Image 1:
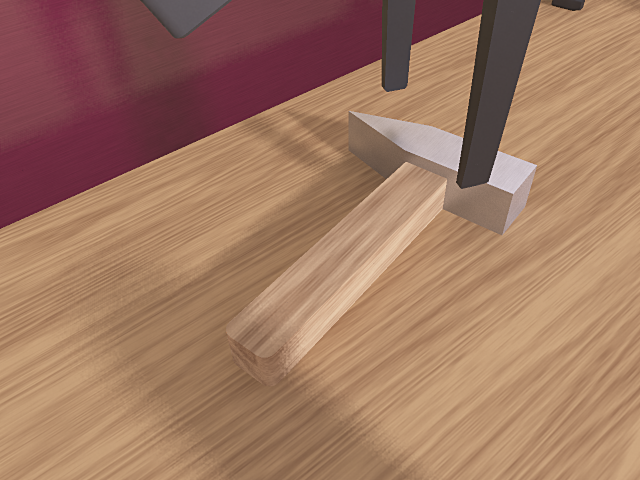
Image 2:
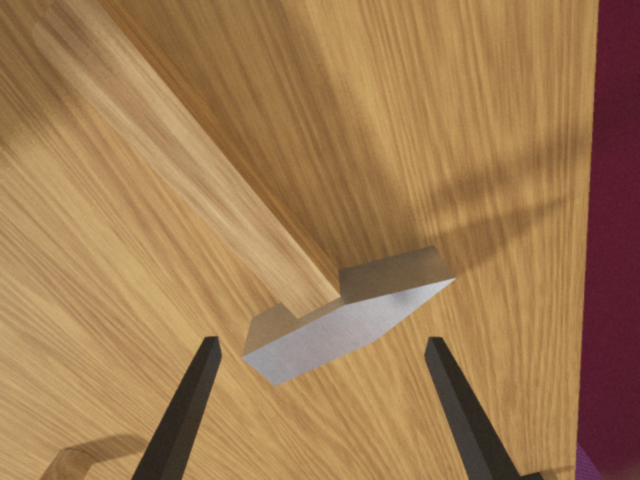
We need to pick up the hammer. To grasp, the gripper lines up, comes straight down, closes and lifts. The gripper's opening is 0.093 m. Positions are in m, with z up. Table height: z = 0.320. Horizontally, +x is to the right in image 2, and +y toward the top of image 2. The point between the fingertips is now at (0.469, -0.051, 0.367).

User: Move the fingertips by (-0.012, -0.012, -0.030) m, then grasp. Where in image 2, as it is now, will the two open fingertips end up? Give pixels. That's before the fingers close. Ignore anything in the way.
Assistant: (217, 318) and (384, 318)

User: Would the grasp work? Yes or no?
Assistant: No
